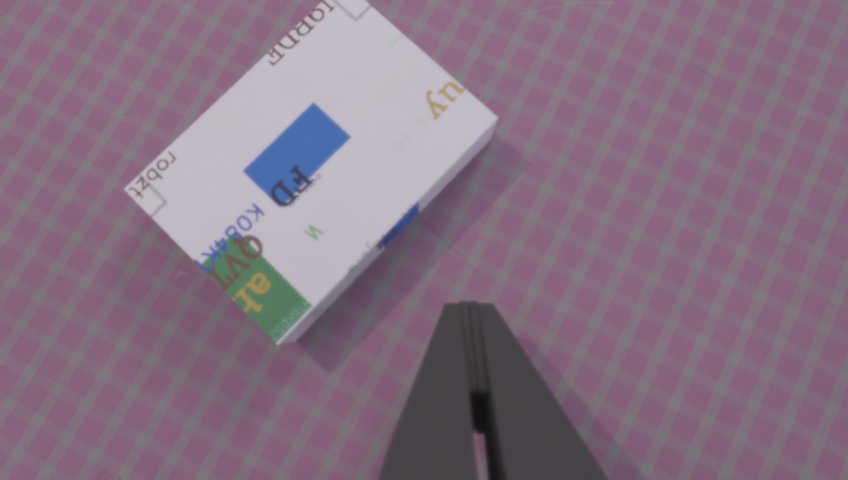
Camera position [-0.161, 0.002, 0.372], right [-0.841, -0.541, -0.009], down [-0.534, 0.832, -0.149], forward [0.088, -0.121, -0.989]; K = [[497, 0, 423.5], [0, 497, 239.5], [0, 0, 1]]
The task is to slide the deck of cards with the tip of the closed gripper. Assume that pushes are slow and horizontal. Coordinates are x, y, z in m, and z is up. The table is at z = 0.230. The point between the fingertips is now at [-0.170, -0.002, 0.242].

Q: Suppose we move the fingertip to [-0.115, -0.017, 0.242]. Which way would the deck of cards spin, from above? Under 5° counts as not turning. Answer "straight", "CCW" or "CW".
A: straight
